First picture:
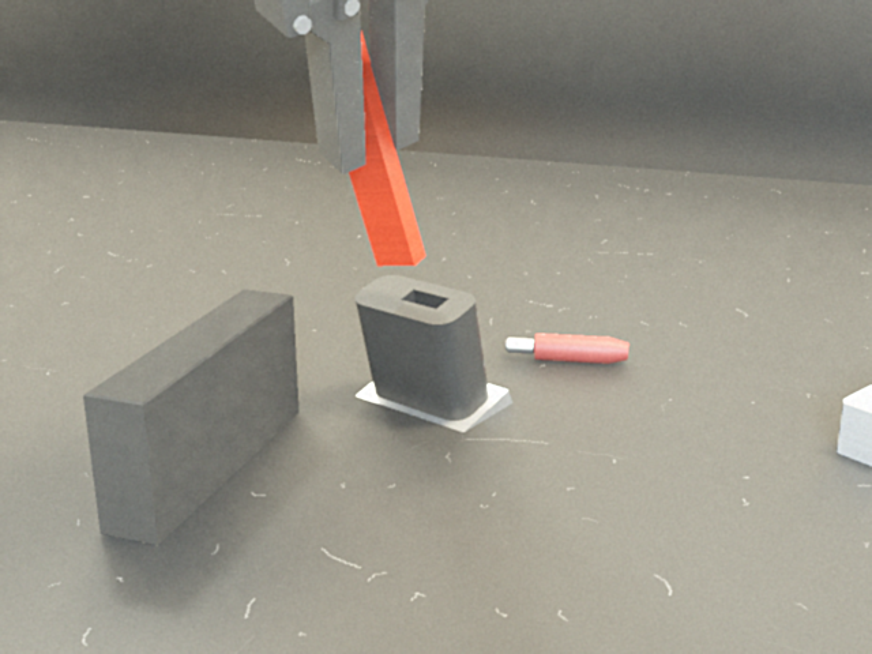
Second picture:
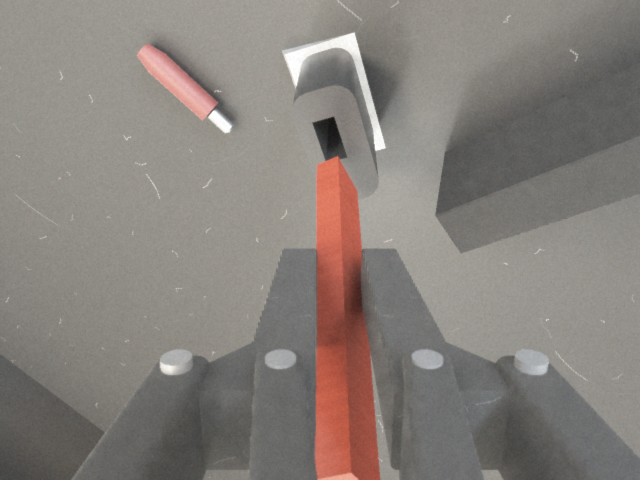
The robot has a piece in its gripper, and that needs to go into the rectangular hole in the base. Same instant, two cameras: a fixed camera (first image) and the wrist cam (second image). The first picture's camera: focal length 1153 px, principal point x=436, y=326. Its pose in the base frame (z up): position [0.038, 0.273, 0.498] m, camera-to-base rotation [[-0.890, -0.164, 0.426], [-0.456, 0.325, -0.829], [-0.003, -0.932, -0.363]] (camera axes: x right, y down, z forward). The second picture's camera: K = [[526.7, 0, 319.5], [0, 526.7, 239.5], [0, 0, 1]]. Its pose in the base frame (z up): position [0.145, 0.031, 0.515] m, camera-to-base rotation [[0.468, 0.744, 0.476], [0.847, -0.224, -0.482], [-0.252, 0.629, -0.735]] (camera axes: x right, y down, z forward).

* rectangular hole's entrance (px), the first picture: x=424, y=299
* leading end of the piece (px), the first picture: x=401, y=261
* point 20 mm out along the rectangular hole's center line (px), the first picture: x=415, y=245
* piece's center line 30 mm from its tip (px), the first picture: x=375, y=175
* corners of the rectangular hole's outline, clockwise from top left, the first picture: x=400, y=299, x=413, y=289, x=449, y=298, x=436, y=309
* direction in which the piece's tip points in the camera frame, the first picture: [0.25, 0.87, 0.43]
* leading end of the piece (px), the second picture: x=337, y=178
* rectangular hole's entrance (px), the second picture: x=330, y=140
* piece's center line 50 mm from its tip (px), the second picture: x=342, y=306
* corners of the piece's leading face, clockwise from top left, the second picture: x=316, y=164, x=337, y=156, x=357, y=191, x=337, y=198
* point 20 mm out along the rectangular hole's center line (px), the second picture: x=328, y=170
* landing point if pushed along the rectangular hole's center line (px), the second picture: x=337, y=158
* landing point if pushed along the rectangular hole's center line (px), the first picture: x=407, y=295

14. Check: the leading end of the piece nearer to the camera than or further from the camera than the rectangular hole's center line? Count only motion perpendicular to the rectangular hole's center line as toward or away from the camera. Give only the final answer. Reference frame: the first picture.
further

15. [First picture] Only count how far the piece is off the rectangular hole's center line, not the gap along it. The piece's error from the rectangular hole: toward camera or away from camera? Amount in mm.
Away from camera, 4 mm.

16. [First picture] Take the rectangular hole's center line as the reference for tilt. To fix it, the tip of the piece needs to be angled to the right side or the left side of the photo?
It needs to be angled to the left side.

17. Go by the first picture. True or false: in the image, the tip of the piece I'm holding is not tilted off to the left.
True

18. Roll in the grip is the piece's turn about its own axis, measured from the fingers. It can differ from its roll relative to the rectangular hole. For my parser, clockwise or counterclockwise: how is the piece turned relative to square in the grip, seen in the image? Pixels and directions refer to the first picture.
counterclockwise

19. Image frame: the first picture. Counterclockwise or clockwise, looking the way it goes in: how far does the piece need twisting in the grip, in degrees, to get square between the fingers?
clockwise, 26 degrees

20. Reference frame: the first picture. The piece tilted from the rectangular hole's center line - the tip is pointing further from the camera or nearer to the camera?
nearer

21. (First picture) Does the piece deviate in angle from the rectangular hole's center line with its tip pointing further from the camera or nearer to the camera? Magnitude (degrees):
nearer, 6 degrees

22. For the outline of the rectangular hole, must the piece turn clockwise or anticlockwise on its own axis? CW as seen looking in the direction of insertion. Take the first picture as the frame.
clockwise

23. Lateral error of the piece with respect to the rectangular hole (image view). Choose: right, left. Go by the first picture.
Left

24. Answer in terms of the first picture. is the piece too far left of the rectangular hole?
yes
